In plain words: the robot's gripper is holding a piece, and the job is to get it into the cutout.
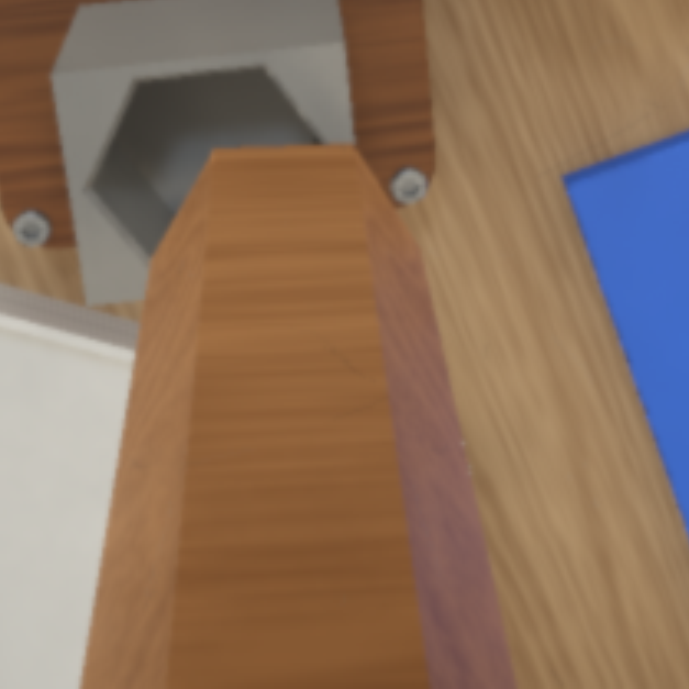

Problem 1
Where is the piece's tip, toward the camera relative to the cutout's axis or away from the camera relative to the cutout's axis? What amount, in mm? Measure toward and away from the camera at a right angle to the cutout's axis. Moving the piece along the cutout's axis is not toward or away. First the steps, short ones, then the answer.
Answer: Tip at (286, 254), cutout at (213, 176)
Gap along the axis ≈ 26.3 mm
Pushed straight in, it lands at (284, 173)
Its miss has a component of 4.2 px toward the camera
Scale that way ≈ 5.92 px/mm
Offset = 4.2 / 5.92 = 0.7 mm
So: Toward, 0.7 mm
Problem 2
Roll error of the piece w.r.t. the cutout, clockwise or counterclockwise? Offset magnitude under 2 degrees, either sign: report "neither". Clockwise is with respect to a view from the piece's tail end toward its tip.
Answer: Clockwise
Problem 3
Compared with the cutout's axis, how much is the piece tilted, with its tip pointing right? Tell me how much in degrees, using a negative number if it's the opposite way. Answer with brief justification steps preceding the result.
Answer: Tip at (286, 254)
50 mm back along its center line: (292, 486)
If it were straight, that would be at (292, 486)
The difference has a component of 0.0 px left
At about 9.6 px/mm, that's 0.0 / 9.6 = 0.0 mm
Its tail end leans asin(0.0 / 50) = 0° that way
So: 0
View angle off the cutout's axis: 25 degrees
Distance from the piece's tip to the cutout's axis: 11.1 mm
